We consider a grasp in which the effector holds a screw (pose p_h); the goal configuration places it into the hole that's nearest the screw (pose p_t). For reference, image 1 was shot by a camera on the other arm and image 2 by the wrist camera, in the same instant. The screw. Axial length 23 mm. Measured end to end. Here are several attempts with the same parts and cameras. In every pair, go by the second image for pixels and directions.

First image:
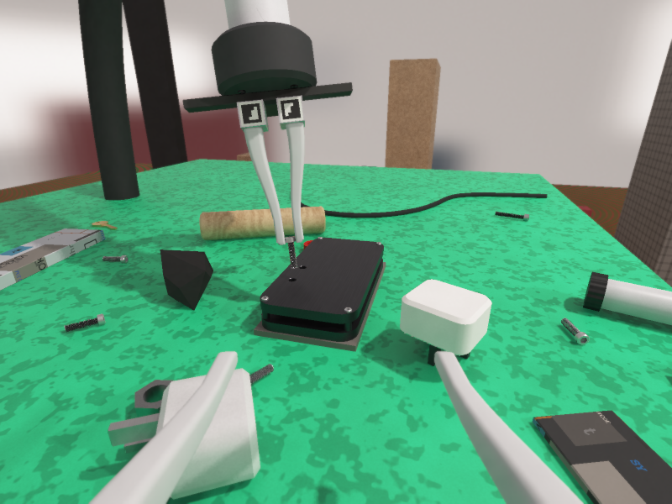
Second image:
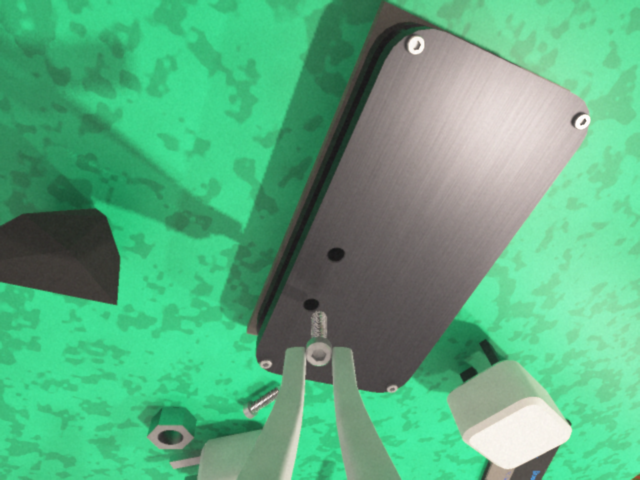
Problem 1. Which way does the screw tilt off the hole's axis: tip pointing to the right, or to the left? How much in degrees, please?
4.0 deg right
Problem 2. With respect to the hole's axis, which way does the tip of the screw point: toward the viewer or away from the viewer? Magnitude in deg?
15.5 deg away
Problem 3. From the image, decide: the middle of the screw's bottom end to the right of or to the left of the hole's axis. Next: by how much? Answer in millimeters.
2 mm right
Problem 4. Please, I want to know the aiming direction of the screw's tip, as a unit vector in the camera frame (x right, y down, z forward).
[0.00, -0.29, 0.96]

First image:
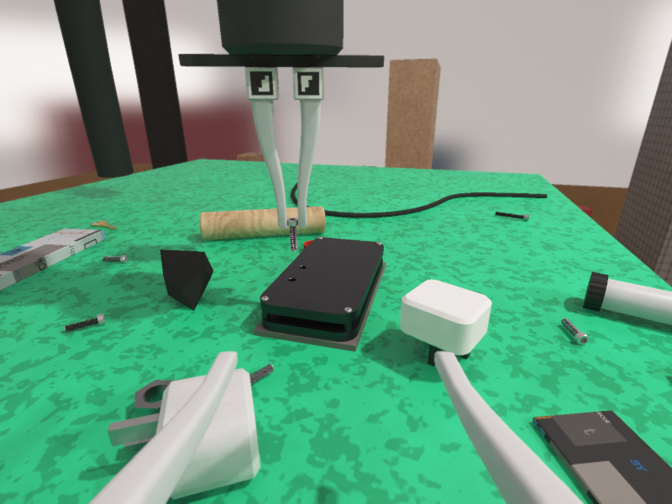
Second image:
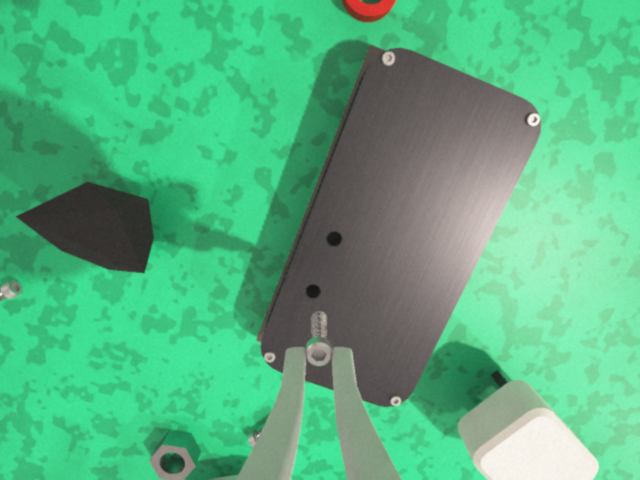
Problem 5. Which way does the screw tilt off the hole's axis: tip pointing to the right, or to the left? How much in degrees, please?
0.1 deg right
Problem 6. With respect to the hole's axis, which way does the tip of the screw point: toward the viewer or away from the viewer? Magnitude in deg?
3.4 deg toward
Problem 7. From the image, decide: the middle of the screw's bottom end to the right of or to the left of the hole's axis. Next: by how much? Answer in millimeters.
2 mm right
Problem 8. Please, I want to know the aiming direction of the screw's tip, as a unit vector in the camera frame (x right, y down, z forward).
[0.00, -0.29, 0.96]

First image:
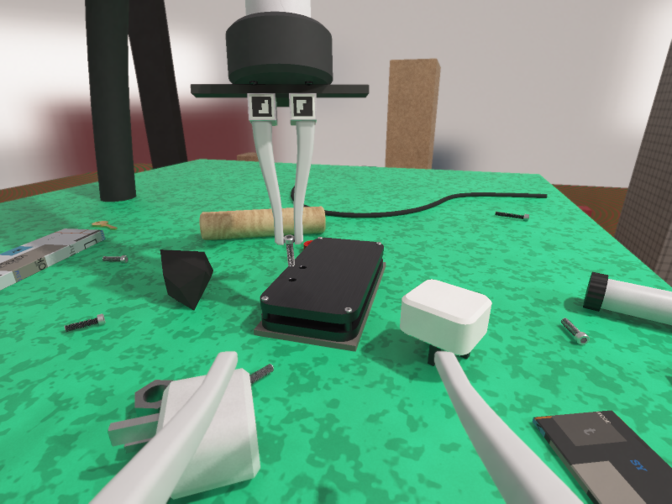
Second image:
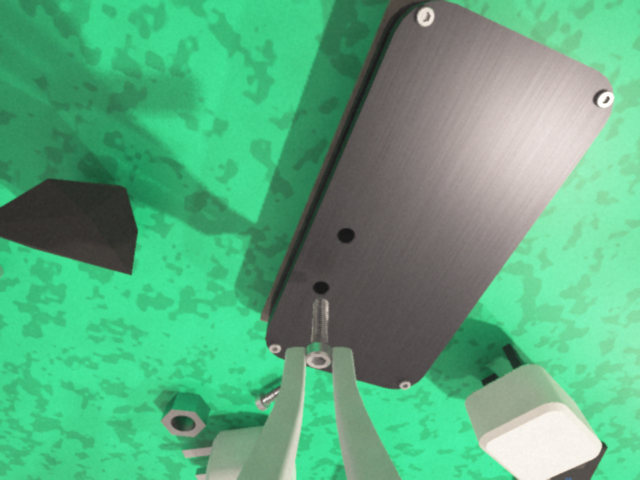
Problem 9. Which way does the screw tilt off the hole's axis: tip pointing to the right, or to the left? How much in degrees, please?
2.1 deg right
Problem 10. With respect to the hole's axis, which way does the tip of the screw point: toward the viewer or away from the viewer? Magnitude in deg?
7.7 deg toward
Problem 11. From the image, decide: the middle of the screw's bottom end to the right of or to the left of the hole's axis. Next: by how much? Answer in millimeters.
0 mm
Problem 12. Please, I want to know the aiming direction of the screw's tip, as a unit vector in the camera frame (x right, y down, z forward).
[0.04, -0.60, 0.80]

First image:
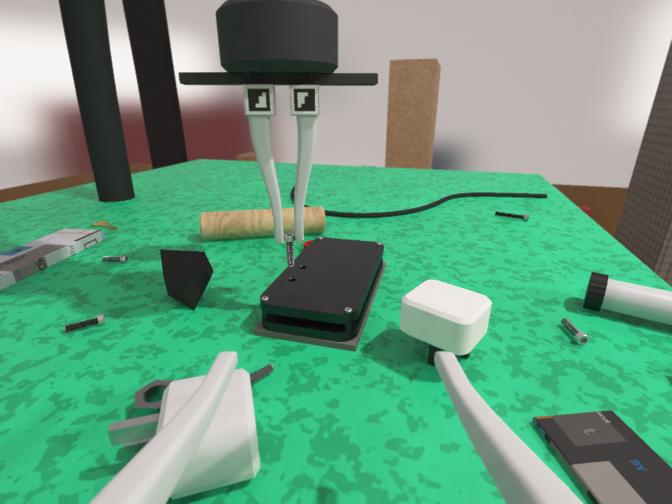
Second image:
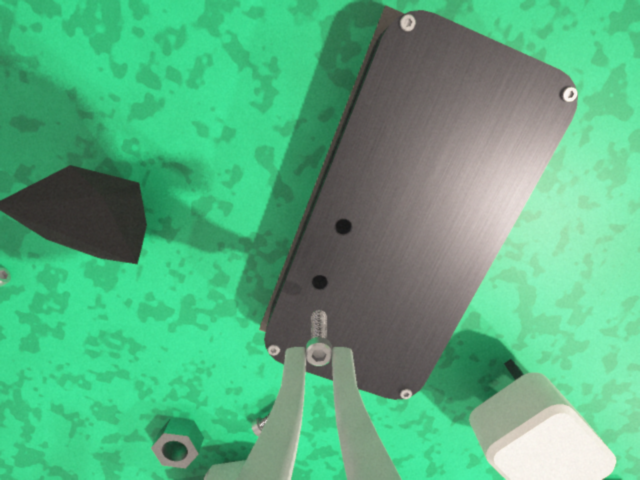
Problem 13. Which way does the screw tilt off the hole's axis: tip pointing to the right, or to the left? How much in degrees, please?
0.0 deg
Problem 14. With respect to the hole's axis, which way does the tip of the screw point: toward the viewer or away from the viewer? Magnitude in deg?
0.0 deg
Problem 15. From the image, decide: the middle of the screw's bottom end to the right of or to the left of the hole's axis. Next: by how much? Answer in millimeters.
0 mm
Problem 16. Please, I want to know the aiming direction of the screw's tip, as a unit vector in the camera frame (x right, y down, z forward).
[0.00, -0.31, 0.95]

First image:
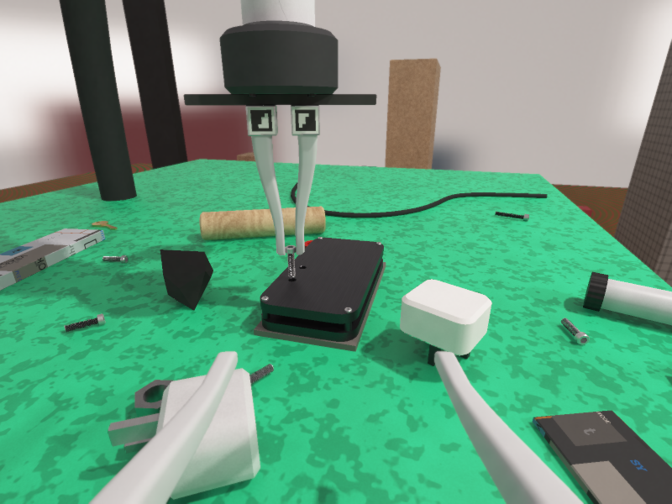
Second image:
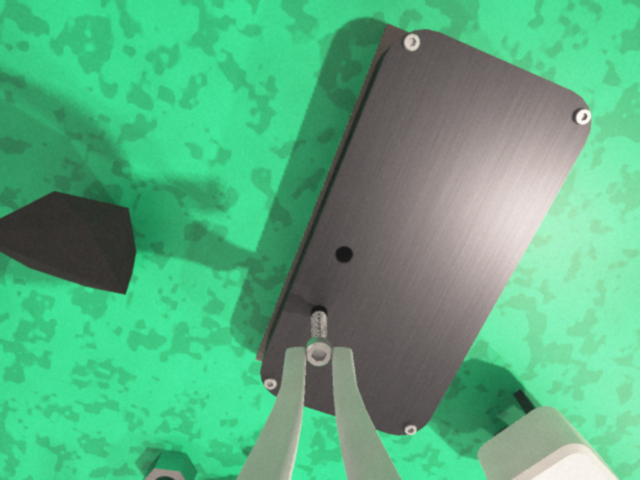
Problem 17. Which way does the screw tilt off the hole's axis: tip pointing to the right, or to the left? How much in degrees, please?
0.0 deg
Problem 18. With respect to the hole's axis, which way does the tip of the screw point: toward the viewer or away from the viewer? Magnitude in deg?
0.0 deg
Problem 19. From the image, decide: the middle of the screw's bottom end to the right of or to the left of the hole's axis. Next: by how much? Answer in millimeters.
0 mm
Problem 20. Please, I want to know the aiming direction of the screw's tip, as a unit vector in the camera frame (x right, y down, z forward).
[0.00, -0.29, 0.96]

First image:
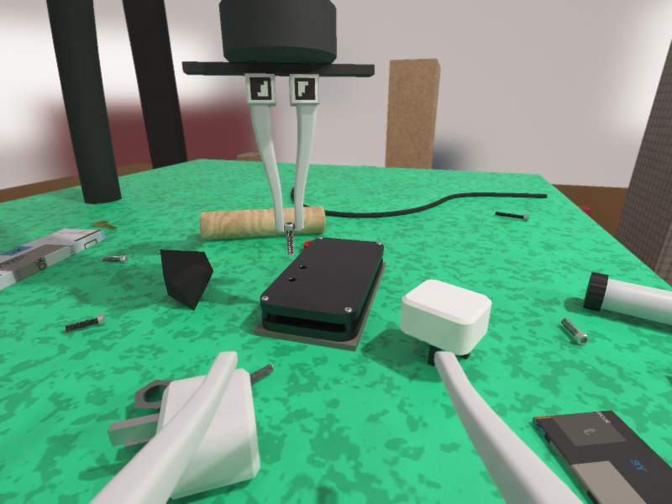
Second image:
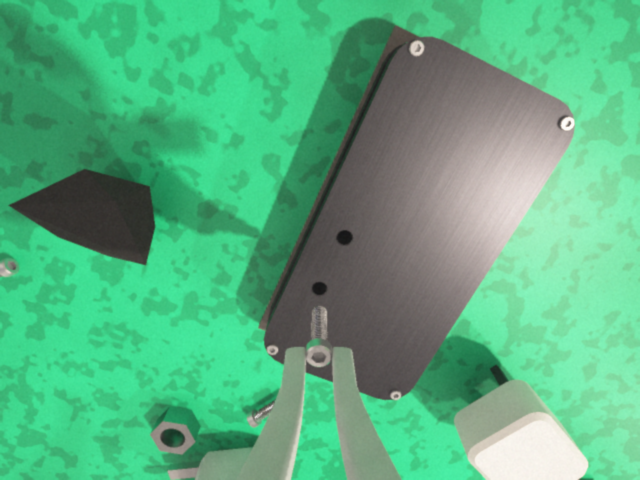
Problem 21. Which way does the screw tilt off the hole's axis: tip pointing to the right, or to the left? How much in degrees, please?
0.3 deg right
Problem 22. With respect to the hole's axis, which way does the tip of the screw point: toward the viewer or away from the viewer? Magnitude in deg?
3.8 deg toward
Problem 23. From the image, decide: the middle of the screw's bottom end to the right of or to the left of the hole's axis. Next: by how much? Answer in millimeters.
0 mm
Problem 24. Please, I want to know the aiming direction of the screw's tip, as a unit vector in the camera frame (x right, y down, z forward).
[0.01, -0.41, 0.91]
